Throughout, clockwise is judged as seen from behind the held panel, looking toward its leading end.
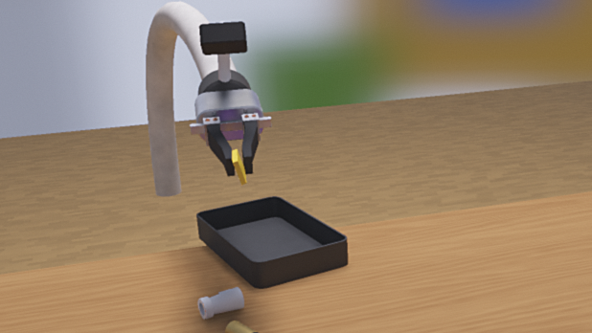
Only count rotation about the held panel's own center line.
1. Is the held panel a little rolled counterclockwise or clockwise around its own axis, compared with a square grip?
Clockwise
